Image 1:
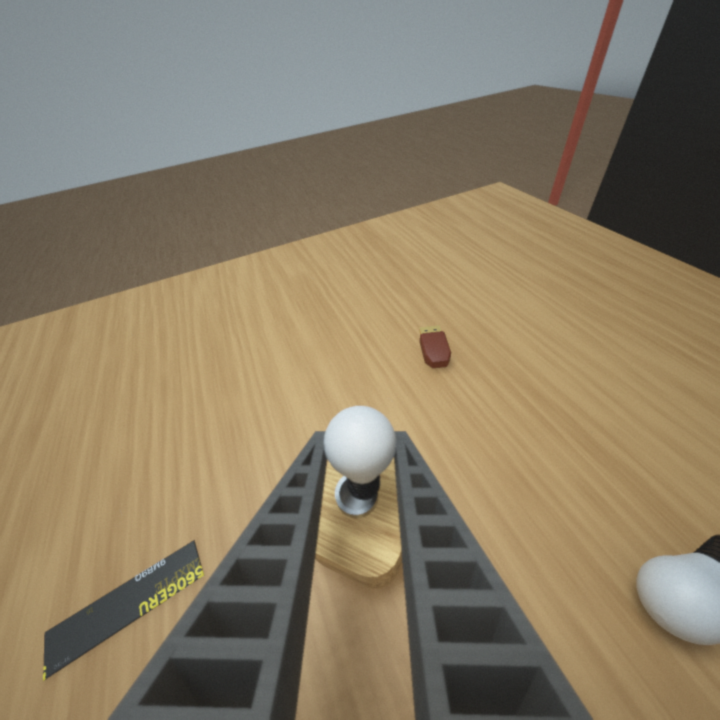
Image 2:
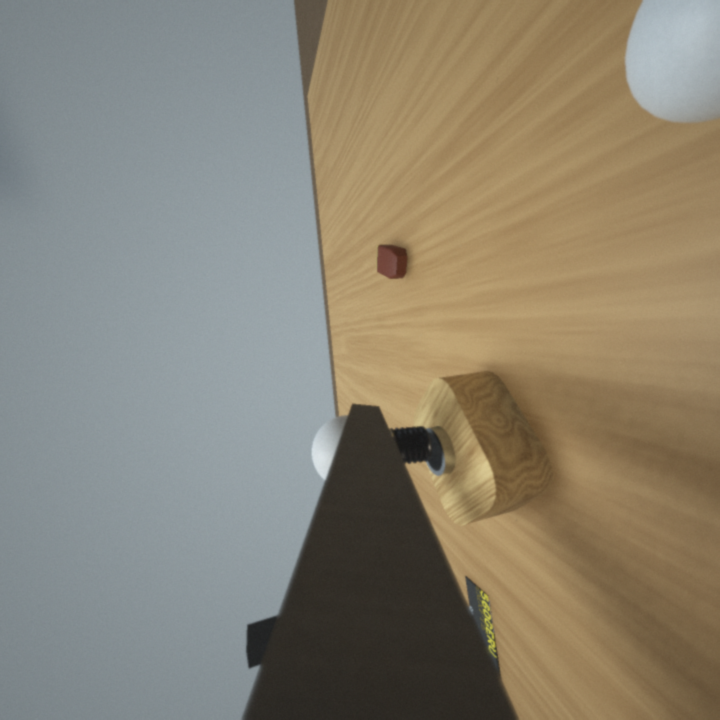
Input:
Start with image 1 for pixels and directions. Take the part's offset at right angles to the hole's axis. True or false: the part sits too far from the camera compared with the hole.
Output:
True
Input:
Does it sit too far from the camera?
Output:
Yes.
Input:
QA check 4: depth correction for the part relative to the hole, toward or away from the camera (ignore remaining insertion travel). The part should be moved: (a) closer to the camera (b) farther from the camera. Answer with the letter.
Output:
a
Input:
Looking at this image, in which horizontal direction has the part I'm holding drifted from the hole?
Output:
To the right.
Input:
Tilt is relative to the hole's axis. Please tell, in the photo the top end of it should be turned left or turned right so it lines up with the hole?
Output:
left
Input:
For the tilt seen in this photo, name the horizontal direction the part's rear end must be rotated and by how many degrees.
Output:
Left, 3°
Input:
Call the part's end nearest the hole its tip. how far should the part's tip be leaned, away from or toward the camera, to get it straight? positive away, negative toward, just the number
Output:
+5°
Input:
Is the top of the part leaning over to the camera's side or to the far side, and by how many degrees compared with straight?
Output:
To the far side, 5 degrees.
